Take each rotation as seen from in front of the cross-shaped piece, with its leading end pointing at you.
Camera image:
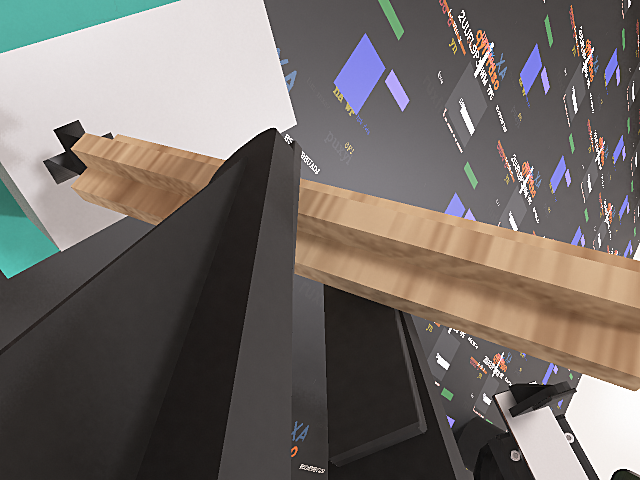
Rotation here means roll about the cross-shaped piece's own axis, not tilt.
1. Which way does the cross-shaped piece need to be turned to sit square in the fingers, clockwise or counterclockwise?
counterclockwise
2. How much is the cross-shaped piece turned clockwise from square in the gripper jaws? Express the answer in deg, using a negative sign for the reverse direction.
7
